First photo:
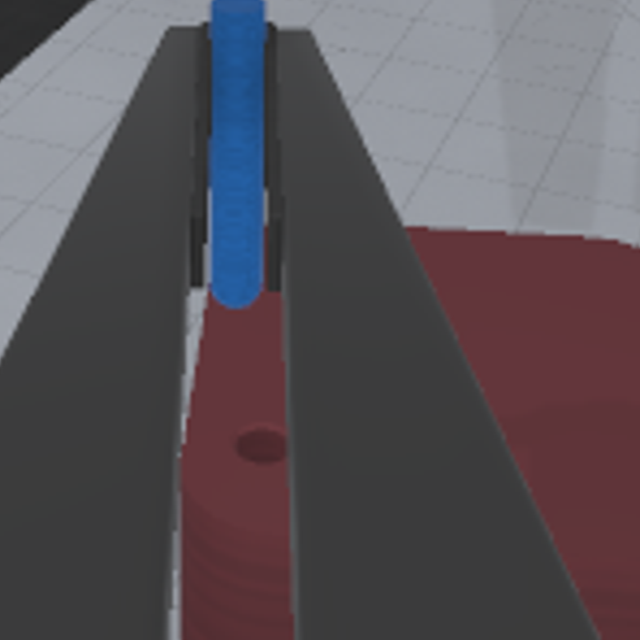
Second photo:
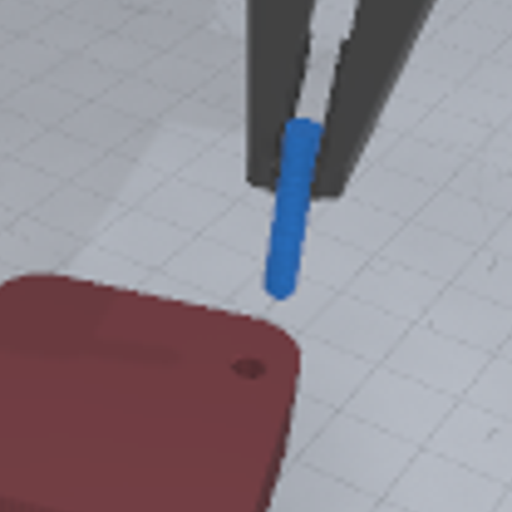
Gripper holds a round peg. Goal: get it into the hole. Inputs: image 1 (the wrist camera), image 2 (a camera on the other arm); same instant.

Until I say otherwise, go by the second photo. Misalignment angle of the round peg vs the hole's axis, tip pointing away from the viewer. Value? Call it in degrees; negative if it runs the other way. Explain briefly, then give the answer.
Tip at (278, 296)
30 mm back along its center line: (299, 153)
If it were straight, that would be at (299, 149)
The difference has a component of 4.0 px toward the viewer
At about 3.06 px/mm, that's 4.0 / 3.06 = 1.3 mm
Its top leans asin(1.3 / 30) = 2° that way, so its tip points away from the viewer
=> 2
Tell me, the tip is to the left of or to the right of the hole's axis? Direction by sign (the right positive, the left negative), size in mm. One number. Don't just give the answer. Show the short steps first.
Tip at (278, 296), hole at (249, 365)
Gap along the axis ≈ 17.0 mm
Pushed straight in, it lands at (266, 370)
Its miss has a component of 18.2 px to the right
Scale that way ≈ 5.47 px/mm
Offset = 18.2 / 5.47 = 3.3 mm
=> 3.3
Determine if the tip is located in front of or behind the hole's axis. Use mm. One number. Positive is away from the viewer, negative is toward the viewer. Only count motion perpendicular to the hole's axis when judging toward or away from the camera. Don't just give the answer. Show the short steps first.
The second photo: tip at (278, 296), hole at (249, 365)
The first photo: tip at (235, 304), hole at (263, 442)
Let g be the gap along the axis, d the offset away from the second photo's camera, and s the offset to the right in the second photo
s ≈ 3.3 mm
In the second photo it looks 12.9 mm out along the axis: 0.79 g + 0.62 d = 12.9
In the first photo it looks 14.1 mm out along the axis: 0.8 g - 0.59 d - 0.04 s = 14.1
Solving: g = 17.1 mm, d = -1.0 mm
=> -1.0
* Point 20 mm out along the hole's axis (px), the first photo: (266, 284)
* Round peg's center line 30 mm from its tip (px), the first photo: (238, 48)
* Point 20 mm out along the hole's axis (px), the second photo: (261, 277)
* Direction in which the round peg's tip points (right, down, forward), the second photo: [-0.05, 0.77, 0.63]
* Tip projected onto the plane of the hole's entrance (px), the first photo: (233, 438)
